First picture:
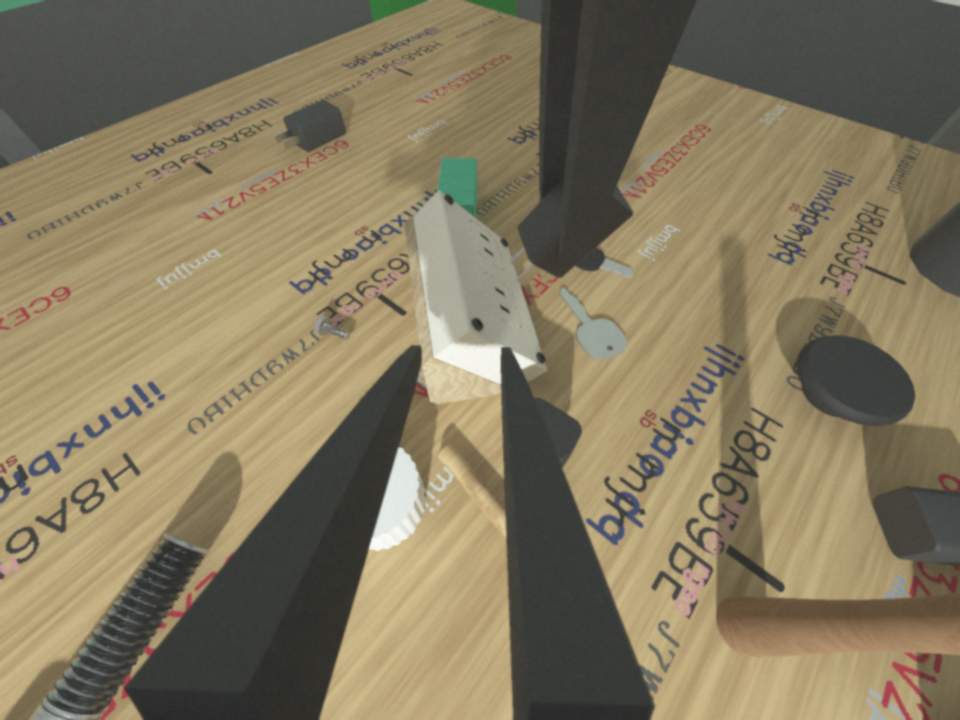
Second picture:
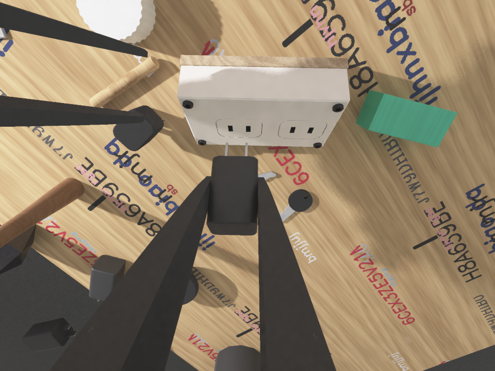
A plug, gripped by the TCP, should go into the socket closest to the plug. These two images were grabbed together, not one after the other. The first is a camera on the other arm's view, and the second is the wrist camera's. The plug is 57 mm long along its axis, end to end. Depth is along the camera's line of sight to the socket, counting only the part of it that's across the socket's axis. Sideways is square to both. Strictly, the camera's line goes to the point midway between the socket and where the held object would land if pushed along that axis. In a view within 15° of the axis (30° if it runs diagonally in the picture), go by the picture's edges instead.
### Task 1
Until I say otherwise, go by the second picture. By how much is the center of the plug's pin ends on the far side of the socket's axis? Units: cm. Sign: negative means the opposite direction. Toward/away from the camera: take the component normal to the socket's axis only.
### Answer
-0.94
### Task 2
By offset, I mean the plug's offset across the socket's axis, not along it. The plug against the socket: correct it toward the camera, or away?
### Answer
away
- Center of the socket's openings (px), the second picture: [239, 128]
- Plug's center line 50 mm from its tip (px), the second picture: [233, 217]
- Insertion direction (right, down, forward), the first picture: [-0.72, 0.48, 0.50]
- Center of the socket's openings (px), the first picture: [502, 300]
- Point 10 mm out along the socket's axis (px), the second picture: [238, 141]
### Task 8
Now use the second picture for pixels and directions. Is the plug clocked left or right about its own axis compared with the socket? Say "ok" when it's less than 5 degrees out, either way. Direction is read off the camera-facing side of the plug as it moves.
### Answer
ok
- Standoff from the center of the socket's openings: 1.77 cm
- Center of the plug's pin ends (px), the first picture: [517, 273]
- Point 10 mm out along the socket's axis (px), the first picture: [516, 289]
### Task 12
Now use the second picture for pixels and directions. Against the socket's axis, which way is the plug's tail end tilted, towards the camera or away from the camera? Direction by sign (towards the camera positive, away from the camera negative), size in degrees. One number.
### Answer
8.0
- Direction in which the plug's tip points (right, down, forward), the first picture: [-0.62, 0.53, 0.58]
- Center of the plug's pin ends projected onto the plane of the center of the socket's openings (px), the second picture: [238, 121]
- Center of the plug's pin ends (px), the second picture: [237, 145]
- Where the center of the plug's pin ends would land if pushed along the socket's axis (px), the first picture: [491, 293]
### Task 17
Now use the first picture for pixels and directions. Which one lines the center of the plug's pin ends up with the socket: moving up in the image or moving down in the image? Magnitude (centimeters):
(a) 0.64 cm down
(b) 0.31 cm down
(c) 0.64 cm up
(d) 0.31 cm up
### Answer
a
